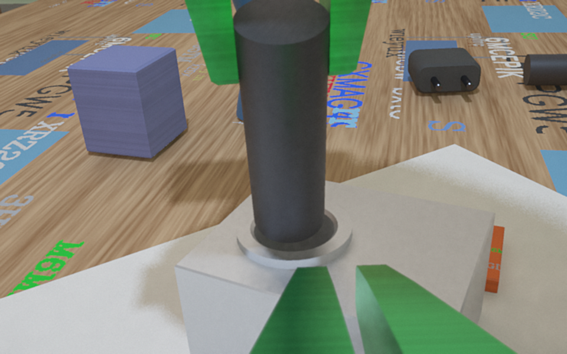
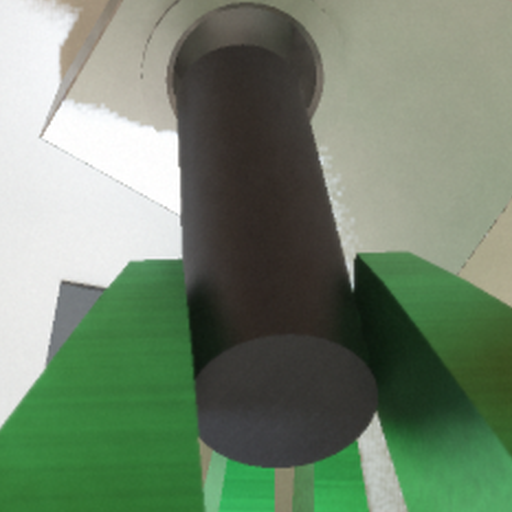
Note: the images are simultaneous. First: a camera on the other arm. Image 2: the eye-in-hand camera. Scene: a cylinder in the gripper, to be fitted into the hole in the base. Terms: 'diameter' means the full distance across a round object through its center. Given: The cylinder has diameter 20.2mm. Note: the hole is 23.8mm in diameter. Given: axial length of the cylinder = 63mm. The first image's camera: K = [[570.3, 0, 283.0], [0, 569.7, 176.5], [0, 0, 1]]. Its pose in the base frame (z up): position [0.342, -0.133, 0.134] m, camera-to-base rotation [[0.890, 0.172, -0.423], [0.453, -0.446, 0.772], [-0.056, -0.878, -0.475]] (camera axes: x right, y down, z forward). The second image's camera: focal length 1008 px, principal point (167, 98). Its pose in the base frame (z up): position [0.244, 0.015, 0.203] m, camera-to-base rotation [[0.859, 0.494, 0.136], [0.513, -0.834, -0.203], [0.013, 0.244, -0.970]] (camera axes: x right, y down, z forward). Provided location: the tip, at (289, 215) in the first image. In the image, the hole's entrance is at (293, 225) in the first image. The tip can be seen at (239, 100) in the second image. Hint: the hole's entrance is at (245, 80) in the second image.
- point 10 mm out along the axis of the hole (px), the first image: (292, 196)
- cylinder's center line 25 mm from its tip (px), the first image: (286, 150)
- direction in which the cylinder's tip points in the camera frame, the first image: [0.03, 0.70, 0.71]
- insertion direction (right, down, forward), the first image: [0.06, 0.88, 0.47]
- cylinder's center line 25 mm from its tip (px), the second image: (252, 193)
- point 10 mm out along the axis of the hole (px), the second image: (250, 95)
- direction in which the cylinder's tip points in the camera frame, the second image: [-0.01, -0.51, 0.86]
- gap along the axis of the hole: 5 mm
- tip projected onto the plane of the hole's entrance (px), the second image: (236, 93)
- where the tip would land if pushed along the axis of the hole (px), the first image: (289, 229)

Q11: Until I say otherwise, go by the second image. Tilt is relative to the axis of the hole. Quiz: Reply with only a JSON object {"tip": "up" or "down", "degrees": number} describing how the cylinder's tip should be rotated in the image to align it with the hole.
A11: {"tip": "down", "degrees": 17}

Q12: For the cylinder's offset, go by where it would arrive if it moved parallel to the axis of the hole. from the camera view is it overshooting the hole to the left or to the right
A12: to the left

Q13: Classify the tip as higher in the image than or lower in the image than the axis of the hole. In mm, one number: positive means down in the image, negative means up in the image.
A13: +2

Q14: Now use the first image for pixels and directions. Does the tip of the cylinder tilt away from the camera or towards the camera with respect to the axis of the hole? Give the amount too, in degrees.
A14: 17° away

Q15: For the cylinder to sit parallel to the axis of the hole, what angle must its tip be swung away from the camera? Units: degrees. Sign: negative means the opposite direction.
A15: -17
